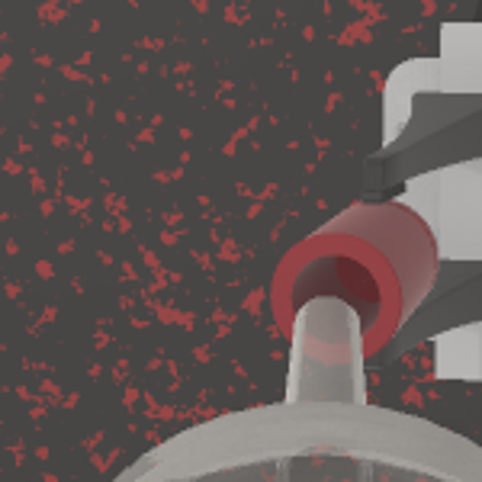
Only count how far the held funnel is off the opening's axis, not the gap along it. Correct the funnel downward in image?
No
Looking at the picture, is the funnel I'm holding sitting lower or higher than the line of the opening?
lower
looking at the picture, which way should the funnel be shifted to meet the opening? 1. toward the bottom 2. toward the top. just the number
2
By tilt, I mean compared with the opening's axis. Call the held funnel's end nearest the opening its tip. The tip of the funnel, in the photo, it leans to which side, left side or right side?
left
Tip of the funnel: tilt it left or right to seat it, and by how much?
Right by 11°
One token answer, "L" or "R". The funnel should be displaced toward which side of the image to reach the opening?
L
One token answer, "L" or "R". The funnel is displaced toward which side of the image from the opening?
R
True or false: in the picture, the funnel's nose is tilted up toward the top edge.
True
